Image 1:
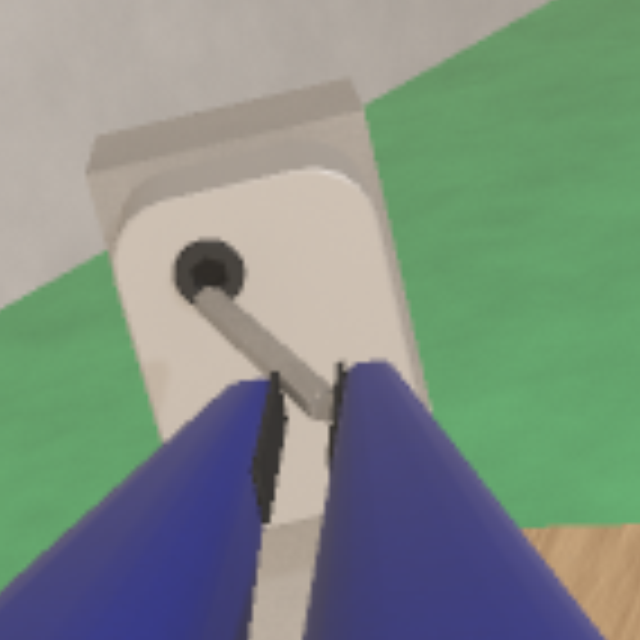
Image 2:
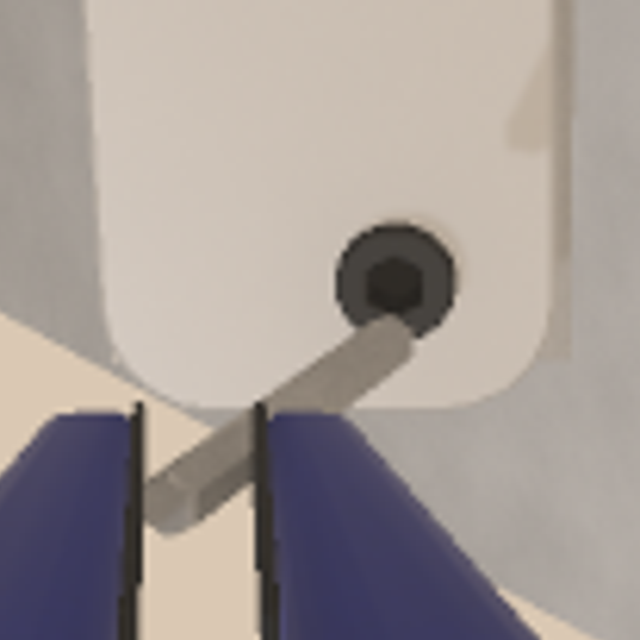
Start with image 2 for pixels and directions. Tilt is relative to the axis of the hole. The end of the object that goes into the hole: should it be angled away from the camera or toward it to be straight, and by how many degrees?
Toward the camera, 3°

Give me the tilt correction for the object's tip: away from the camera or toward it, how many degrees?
Toward the camera, 3°

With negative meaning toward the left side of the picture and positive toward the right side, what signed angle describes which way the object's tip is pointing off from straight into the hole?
+18°

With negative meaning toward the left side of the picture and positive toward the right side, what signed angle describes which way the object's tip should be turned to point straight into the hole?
-18°
